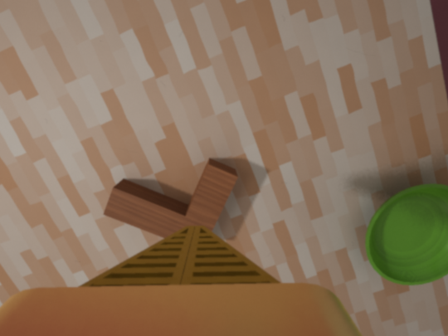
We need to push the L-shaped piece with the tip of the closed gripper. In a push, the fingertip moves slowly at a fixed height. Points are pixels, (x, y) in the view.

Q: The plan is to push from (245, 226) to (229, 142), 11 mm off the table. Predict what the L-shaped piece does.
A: It slides, and turns counterclockwise by about 20° (seen from above).
